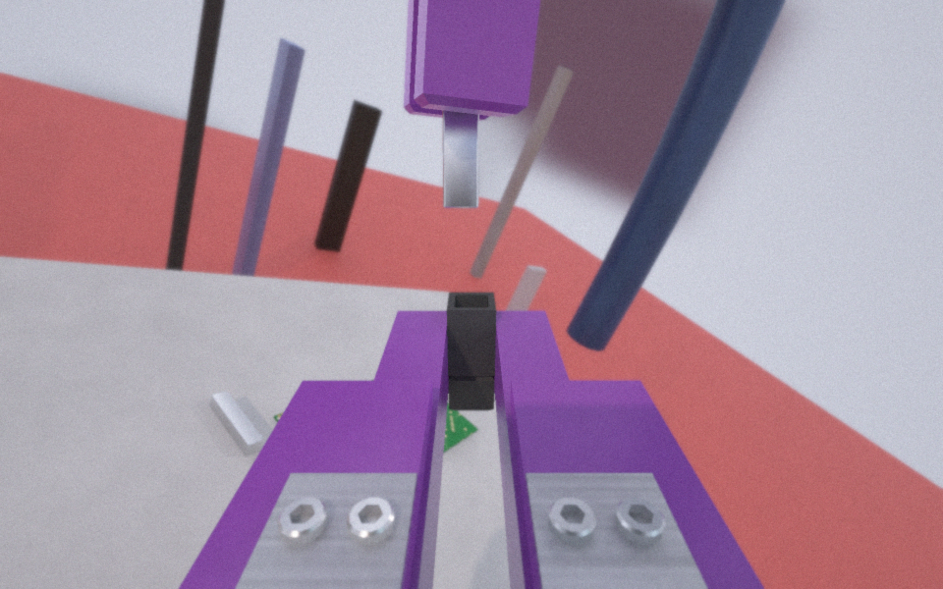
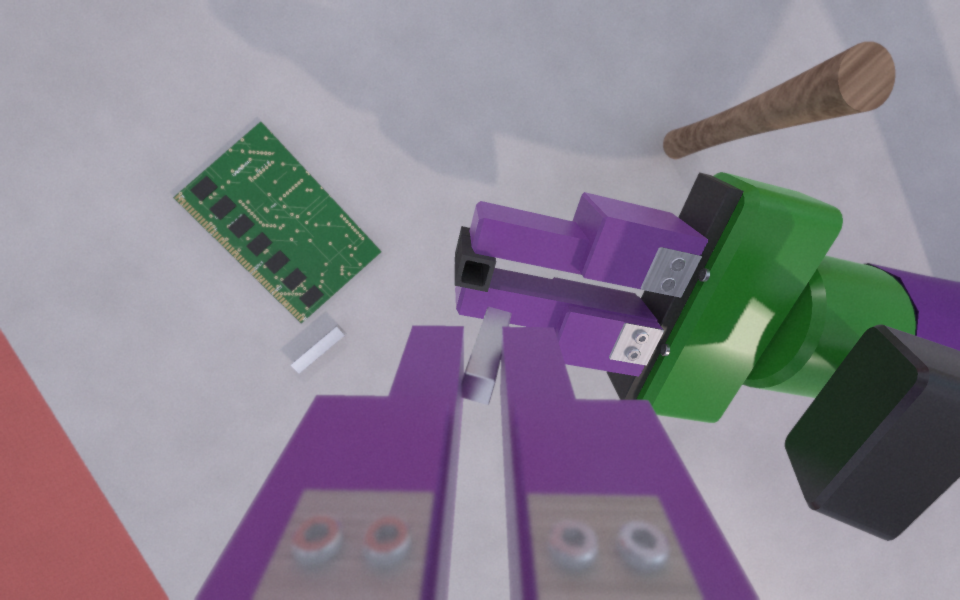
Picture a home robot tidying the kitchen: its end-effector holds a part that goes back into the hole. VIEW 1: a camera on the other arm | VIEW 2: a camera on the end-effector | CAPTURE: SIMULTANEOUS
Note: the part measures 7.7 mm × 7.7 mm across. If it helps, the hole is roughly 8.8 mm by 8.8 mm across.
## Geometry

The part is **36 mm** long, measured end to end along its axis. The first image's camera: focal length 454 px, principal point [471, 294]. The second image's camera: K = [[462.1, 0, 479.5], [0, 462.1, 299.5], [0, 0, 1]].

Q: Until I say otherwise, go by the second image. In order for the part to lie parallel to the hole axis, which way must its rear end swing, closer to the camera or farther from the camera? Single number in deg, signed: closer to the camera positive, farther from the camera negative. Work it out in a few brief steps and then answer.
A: Tip at [497, 320]
30 mm back along its center line: [480, 375]
If it were straight, that would be at [505, 381]
The difference has a component of 7.2 px closer to the camera
At about 3.16 px/mm, that's 7.2 / 3.16 = 2.3 mm
Its rear end leans asin(2.3 / 30) = 4° that way, so its tip points farther from the camera
Answer: -4

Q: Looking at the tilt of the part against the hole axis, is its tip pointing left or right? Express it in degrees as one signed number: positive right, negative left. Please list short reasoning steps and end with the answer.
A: Tip at [497, 320]
30 mm back along its center line: [480, 375]
If it were straight, that would be at [505, 381]
The difference has a component of 24.3 px left
At about 3.97 px/mm, that's 24.3 / 3.97 = 6.1 mm
Its rear end leans asin(6.1 / 30) = 12° that way, so its tip points right
Answer: 12

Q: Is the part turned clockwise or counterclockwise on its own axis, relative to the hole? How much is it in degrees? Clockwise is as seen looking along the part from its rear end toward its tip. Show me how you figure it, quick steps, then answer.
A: Across its tip, its midline runs from [485, 316] to [509, 323]
Matched to the hole, that would run from [485, 316] to [508, 323]
So it's rolled about 1° counterclockwise
Answer: counterclockwise, 1°

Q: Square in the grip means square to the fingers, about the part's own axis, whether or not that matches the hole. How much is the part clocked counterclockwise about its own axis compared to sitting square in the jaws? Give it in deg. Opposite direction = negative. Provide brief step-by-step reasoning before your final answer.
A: Across its tip, its midline runs from [485, 316] to [509, 323]
Square in the fingers, that would run from [484, 318] to [509, 321]
So it's rolled about 12° clockwise
Answer: -12

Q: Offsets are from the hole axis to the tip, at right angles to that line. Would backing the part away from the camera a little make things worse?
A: Yes

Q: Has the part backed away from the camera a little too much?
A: Yes

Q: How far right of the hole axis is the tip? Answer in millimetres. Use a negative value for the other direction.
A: 5.4

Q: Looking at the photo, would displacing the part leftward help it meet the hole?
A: Yes
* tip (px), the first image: [460, 208]
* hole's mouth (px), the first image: [471, 300]
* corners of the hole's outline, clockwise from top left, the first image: [455, 294], [487, 294], [489, 307], [453, 307]
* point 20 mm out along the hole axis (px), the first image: [471, 224]
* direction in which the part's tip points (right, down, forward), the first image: [0.00, 0.99, 0.16]
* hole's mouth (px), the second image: [475, 273]
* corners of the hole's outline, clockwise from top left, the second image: [465, 260], [490, 265], [484, 287], [460, 282]
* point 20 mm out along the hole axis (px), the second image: [477, 301]
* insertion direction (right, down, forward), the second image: [-0.04, -0.48, 0.88]
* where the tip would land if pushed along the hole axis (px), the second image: [491, 283]
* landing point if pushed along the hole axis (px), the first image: [461, 311]
